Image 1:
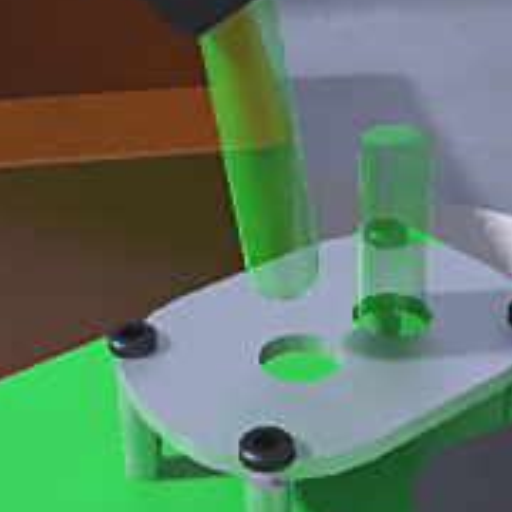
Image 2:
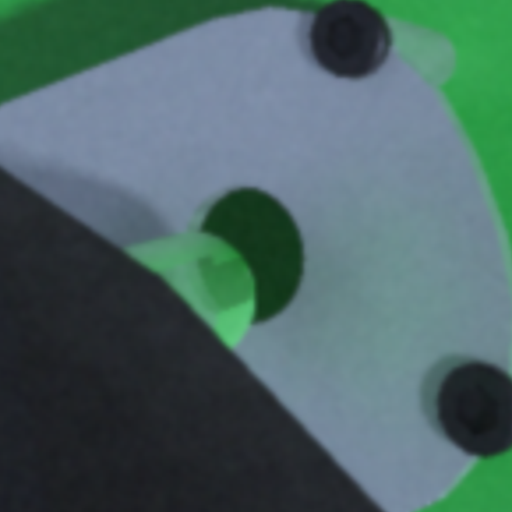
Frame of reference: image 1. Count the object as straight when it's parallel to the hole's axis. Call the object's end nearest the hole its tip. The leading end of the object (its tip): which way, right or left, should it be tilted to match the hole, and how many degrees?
Left, 8.2°
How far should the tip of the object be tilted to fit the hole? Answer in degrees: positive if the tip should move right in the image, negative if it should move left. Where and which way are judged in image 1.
-8.2°
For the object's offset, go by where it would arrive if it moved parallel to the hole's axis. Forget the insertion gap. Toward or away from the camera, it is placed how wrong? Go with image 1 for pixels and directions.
Too far away from the camera
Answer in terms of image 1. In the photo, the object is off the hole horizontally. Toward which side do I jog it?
The right side
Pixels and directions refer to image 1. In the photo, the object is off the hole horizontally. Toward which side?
The left side
